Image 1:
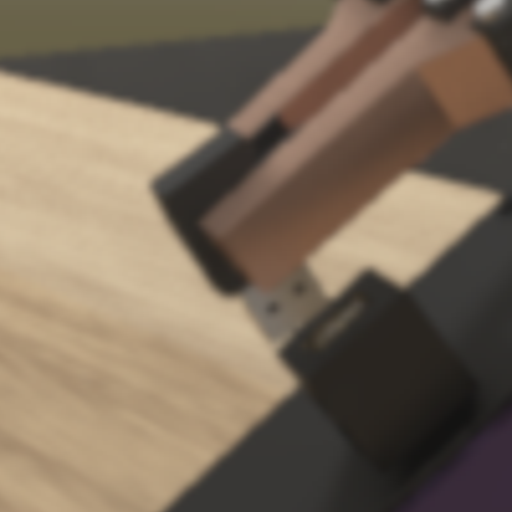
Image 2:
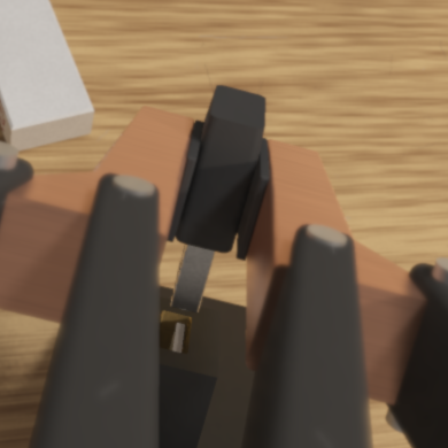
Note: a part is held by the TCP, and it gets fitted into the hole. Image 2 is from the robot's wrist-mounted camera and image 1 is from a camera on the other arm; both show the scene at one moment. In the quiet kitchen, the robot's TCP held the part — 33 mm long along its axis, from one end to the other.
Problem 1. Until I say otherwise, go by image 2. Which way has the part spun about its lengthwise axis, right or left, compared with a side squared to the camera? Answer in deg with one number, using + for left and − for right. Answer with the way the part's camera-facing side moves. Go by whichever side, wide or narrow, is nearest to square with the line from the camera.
-3

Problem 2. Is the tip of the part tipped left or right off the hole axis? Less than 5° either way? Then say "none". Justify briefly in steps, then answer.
Tip at [187, 290]
30 mm back along its center line: [235, 121]
If it were straight, that would be at [237, 115]
The difference has a component of 0.7 px left
At about 6.46 px/mm, that's 0.7 / 6.46 = 0.1 mm
Its rear end leans asin(0.1 / 30) = 0° that way
Answer: none

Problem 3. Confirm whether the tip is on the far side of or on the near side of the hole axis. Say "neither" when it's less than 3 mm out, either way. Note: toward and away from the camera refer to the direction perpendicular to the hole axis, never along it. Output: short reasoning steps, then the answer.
Image 2: tip at [187, 290], hole at [174, 331]
Image 1: tip at [297, 321], hole at [337, 321]
Let g be the gap along the axis, d the offset away from image 2's camera, and s the offset to the right in image 2
s ≈ 0.2 mm
In image 2 it looks 6.5 mm out along the axis: 0.9 g + 0.44 d = 6.5
In image 1 it looks -5.0 mm across the axis (right is positive): -1.0 d - 0.07 s = -5.0
Solving: g = 4.8 mm, d = 5.0 mm
Answer: Far side

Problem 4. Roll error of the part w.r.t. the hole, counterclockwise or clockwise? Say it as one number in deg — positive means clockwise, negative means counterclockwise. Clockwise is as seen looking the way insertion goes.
1
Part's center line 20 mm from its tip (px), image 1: [236, 224]
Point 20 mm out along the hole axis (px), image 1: [267, 234]
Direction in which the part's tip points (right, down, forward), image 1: [0.49, 0.70, 0.52]
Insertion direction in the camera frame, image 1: [0.58, 0.63, 0.52]
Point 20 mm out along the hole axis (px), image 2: [208, 212]
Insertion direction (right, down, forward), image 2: [-0.28, 0.95, 0.14]
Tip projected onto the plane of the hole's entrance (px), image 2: [179, 317]
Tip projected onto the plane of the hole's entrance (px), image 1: [314, 340]

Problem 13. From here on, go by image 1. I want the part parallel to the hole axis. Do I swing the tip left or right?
Right

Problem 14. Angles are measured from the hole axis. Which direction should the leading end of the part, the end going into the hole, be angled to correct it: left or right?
right
